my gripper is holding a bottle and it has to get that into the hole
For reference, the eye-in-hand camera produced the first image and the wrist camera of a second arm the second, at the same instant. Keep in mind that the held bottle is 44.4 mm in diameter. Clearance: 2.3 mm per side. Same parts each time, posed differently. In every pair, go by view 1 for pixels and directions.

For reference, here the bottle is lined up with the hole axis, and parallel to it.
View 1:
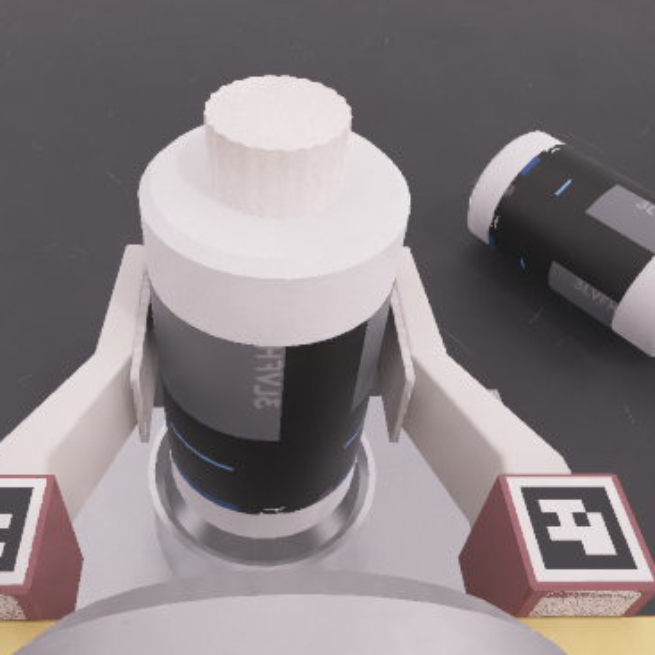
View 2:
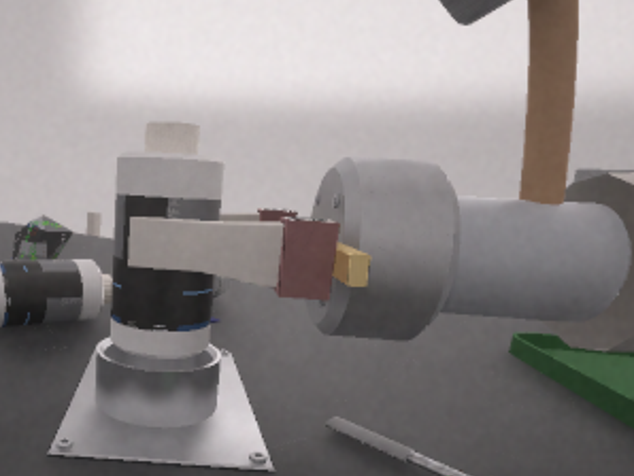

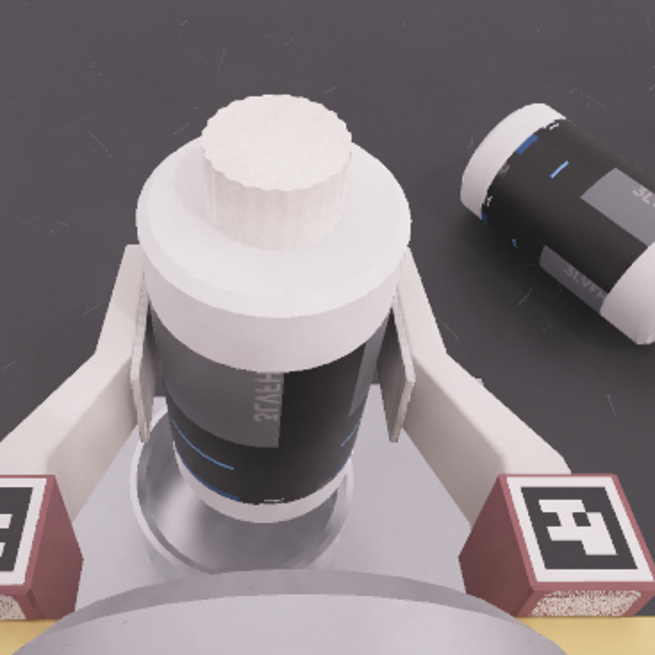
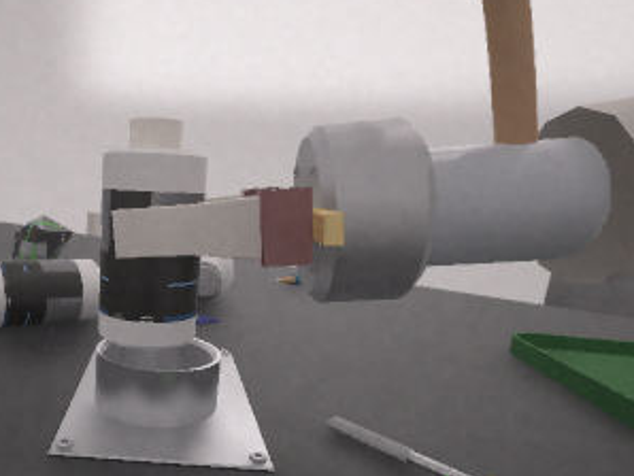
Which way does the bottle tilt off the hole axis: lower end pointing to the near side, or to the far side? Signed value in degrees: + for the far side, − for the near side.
0
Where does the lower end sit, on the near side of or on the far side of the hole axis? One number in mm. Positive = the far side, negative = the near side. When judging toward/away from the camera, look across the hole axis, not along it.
6.5
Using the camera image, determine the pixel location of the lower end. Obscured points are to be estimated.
(263, 440)
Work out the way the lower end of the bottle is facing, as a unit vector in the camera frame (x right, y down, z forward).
[-0.02, 0.61, 0.79]

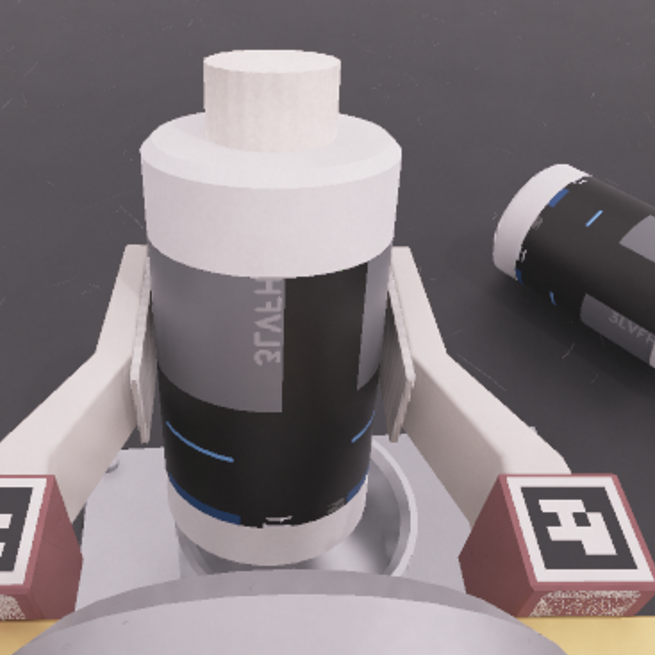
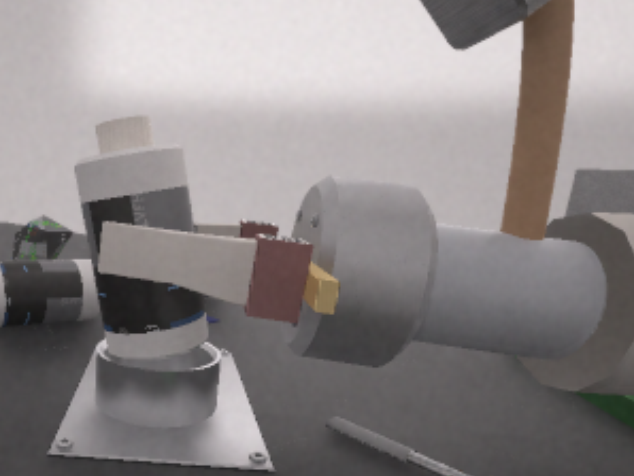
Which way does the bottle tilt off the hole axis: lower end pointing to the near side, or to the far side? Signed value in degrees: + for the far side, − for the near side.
-12
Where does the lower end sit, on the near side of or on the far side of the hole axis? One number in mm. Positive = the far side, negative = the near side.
-1.0
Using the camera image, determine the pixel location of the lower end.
(266, 493)
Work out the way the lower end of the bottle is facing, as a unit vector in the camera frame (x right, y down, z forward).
[-0.01, 0.87, 0.49]

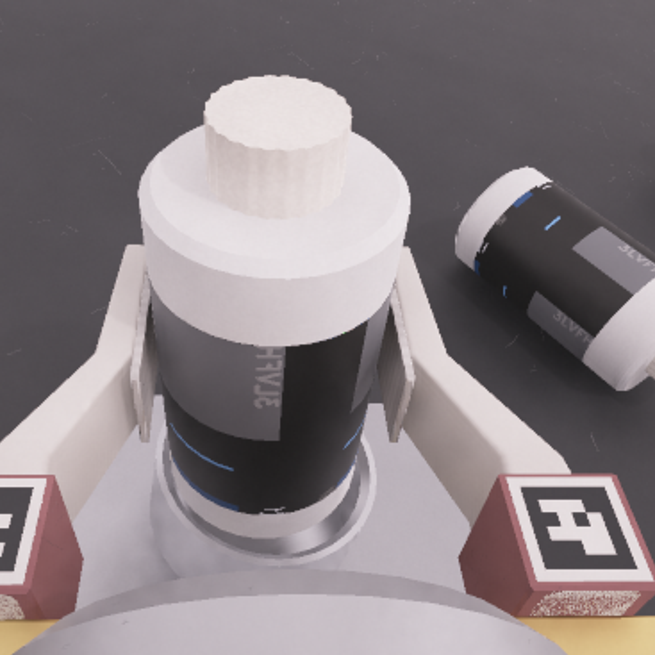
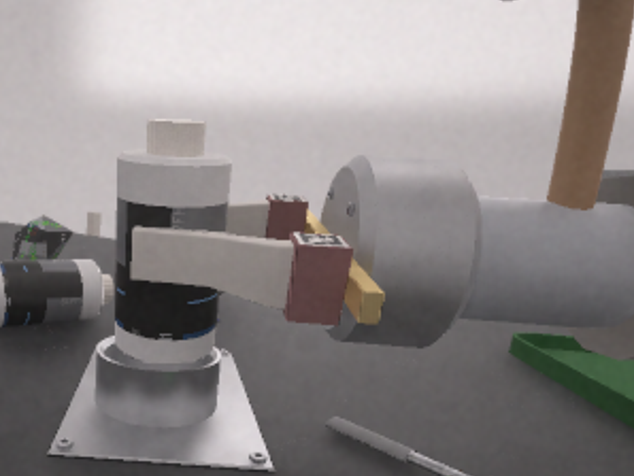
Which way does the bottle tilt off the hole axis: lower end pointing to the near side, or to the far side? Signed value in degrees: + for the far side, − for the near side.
3
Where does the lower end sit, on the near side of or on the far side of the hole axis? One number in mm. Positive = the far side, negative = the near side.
-2.8
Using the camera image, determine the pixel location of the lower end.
(262, 457)
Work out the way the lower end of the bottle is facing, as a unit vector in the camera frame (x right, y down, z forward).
[-0.02, 0.70, 0.71]
